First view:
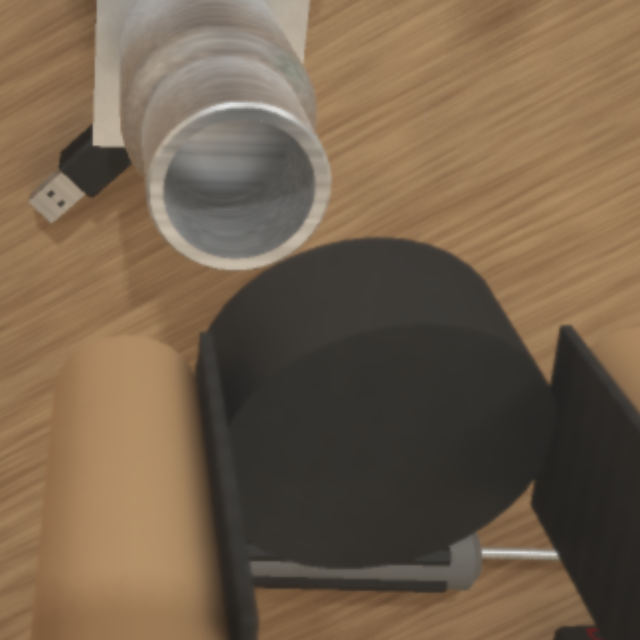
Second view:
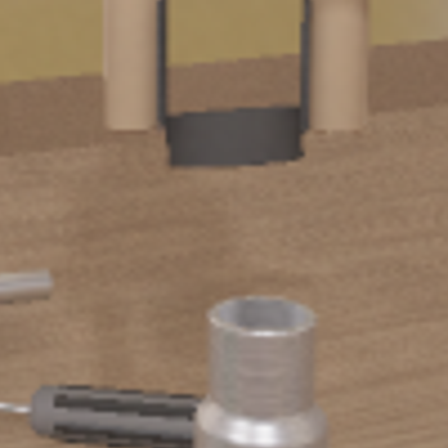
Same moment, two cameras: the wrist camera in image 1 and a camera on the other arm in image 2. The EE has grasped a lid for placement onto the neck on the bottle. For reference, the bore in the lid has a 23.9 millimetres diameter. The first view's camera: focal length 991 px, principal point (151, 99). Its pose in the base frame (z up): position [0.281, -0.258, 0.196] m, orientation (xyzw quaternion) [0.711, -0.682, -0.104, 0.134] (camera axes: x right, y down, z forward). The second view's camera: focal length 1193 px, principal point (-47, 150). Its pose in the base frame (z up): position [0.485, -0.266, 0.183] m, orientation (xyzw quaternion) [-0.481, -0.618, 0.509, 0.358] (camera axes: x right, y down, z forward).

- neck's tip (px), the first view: (239, 190)
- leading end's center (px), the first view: (348, 360)
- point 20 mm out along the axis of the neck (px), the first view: (262, 271)
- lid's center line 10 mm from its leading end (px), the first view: (382, 446)
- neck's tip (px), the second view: (262, 313)
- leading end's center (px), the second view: (235, 162)
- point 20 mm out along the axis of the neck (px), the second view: (263, 226)
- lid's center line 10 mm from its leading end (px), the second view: (232, 115)
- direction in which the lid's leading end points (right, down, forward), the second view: [0.08, 1.00, 0.05]
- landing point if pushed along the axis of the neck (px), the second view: (234, 310)
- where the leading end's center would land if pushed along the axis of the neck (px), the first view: (287, 201)
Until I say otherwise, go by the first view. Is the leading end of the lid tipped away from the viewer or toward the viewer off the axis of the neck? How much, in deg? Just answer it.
toward, 10.5°
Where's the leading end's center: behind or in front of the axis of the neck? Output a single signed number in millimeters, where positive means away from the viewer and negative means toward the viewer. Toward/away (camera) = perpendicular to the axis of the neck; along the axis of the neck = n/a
3
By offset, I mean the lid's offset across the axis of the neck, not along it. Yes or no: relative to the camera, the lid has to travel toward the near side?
Yes
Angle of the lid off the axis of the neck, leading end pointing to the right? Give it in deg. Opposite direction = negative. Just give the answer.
-0.9
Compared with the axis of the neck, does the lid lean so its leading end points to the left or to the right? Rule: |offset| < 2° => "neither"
neither
